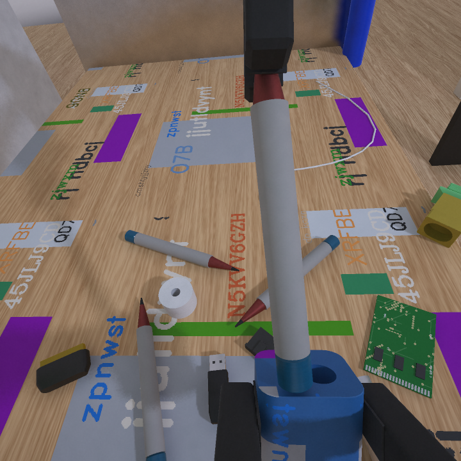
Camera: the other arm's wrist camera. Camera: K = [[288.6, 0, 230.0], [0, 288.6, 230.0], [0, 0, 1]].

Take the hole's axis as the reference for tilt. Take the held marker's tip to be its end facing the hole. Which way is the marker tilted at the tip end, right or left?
Right
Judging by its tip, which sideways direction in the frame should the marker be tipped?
Left
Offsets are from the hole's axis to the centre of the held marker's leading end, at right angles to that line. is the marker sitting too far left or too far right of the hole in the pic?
too far left
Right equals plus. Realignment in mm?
8.6 mm
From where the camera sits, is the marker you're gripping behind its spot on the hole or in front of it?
In front
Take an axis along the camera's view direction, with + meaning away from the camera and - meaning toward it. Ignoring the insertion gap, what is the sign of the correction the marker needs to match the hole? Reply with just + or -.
+
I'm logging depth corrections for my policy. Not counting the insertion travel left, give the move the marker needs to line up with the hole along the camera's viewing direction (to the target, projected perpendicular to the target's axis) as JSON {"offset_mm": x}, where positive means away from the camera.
{"offset_mm": 12.1}
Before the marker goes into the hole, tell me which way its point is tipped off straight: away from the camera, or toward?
Away
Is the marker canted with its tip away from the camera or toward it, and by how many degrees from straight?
Tip away from the camera, 3°
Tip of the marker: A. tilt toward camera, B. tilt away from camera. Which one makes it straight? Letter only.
A
